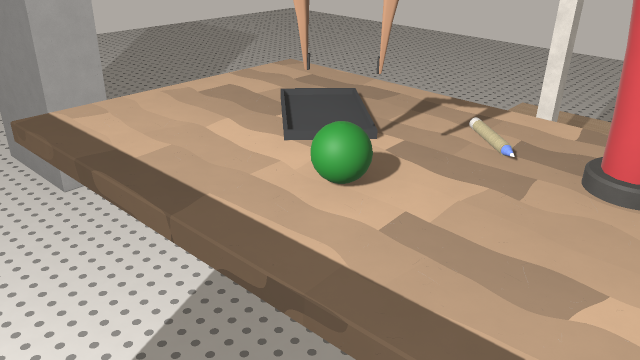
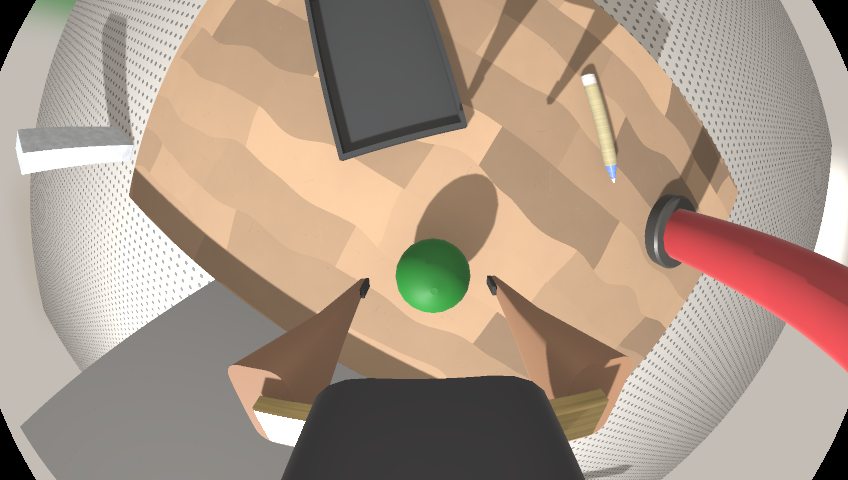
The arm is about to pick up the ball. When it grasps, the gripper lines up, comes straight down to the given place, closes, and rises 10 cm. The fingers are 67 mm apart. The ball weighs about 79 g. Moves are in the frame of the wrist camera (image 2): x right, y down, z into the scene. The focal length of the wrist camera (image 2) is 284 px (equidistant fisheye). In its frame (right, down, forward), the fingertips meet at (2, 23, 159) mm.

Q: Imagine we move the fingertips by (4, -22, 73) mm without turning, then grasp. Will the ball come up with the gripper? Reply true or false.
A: false

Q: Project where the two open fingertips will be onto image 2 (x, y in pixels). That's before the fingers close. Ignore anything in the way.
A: (391, 242) and (472, 240)

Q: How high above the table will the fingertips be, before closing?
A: 31 mm

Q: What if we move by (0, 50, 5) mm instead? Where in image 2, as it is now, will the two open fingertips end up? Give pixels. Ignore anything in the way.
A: (373, 358) and (481, 356)

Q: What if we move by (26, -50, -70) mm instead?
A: (407, 160) and (592, 164)

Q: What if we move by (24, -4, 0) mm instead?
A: (410, 275) and (525, 271)

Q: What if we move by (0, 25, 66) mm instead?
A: (385, 300) and (468, 298)
